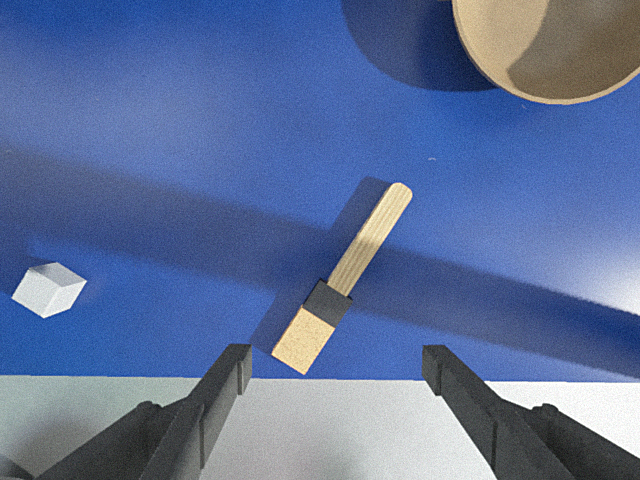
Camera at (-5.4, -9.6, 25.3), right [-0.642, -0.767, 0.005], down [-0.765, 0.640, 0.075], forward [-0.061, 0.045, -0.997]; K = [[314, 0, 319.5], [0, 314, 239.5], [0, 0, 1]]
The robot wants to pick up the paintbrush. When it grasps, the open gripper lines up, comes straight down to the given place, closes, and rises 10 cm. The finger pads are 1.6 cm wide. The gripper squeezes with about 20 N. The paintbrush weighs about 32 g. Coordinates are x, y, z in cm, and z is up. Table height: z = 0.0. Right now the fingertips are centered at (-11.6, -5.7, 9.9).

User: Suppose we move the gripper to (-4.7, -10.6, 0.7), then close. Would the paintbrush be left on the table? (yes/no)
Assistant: yes
